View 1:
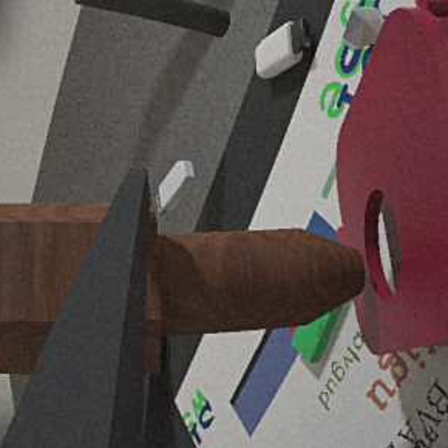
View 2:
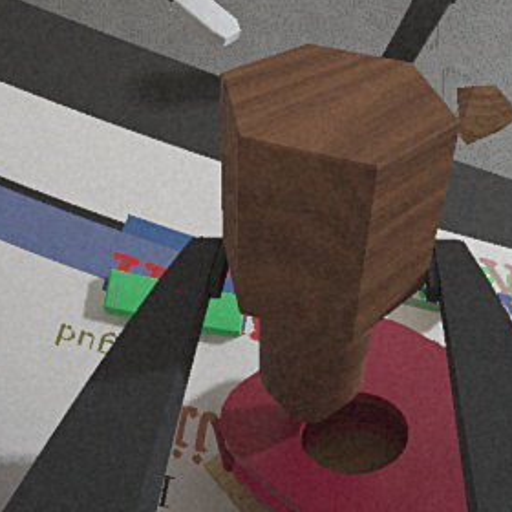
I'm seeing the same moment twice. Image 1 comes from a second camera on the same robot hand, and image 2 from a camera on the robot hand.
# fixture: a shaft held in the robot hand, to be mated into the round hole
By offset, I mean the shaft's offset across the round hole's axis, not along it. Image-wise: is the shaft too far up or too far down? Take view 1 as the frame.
Too far down
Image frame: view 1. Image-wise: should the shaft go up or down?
Up
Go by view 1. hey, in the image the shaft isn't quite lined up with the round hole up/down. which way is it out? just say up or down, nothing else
down
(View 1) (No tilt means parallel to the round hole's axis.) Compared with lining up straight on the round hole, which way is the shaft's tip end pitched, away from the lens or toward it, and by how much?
Away from the lens, 8.2°
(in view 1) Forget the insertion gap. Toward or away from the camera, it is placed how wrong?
Too far away from the camera
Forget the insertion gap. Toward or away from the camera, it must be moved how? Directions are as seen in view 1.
Toward the camera
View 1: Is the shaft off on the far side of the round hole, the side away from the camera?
Yes
